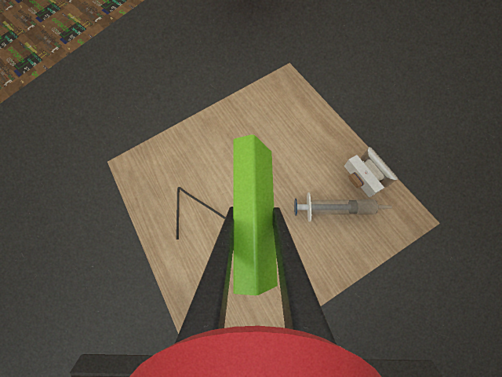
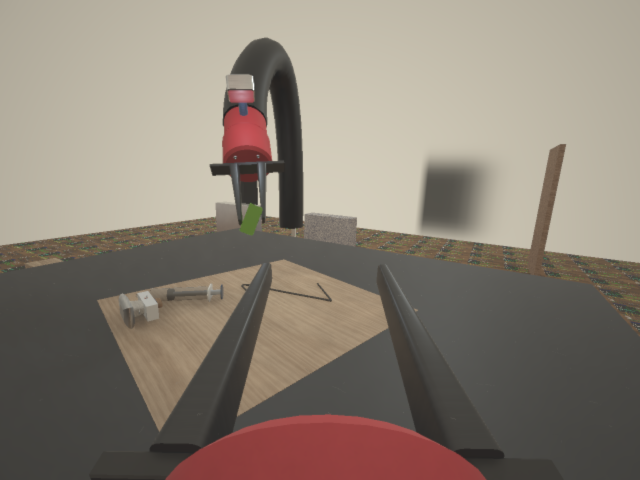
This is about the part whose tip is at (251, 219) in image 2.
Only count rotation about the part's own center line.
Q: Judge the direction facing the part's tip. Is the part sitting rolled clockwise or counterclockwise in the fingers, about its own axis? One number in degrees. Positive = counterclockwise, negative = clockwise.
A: -25.8
